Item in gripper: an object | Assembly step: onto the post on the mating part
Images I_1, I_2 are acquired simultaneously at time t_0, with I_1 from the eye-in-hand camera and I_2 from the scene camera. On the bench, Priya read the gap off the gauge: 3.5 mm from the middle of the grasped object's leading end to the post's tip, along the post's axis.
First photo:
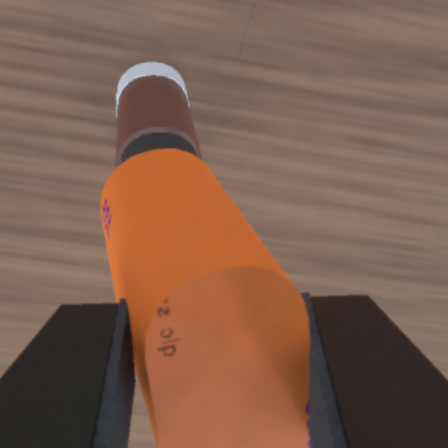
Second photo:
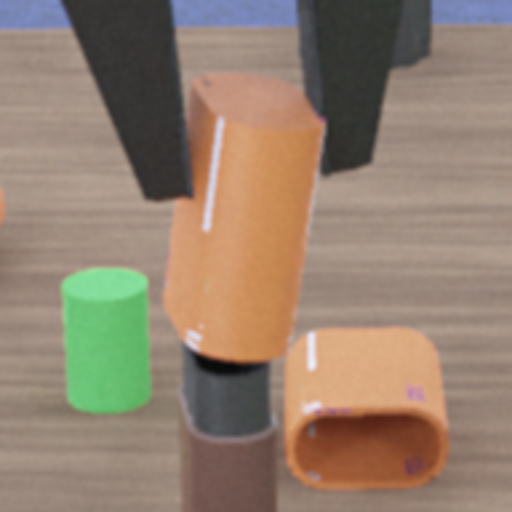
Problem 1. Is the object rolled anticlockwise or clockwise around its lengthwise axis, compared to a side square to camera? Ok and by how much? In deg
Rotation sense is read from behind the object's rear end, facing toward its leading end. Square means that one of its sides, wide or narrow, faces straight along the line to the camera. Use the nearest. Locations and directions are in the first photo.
clockwise, 14 degrees

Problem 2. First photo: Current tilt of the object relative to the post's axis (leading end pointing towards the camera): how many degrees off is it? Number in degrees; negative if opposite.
0

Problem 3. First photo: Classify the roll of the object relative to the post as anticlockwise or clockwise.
anticlockwise

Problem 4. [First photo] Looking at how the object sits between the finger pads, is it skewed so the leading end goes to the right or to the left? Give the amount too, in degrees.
left, 14 degrees

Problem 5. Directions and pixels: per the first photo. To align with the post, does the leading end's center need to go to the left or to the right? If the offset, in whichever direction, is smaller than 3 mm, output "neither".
neither

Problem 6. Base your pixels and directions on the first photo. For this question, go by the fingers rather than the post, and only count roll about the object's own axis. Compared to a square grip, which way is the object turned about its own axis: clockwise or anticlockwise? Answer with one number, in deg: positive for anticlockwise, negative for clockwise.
5

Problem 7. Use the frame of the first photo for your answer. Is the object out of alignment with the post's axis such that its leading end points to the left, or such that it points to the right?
left

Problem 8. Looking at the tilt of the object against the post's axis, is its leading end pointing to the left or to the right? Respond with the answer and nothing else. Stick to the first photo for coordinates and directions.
left
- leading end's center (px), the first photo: x=166, y=244
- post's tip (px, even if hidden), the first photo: x=164, y=233
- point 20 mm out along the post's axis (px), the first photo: x=171, y=308
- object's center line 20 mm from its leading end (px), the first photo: x=200, y=319
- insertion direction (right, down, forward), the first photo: [-0.11, -0.35, 0.93]
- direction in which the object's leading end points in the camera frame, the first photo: [-0.26, -0.32, 0.91]
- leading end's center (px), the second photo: x=225, y=326
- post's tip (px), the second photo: x=225, y=348
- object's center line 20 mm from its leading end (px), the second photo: x=243, y=197
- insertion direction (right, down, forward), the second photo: [0.06, 0.87, 0.48]
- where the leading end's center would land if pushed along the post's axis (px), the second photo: x=226, y=348
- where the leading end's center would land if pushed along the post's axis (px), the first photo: x=164, y=233
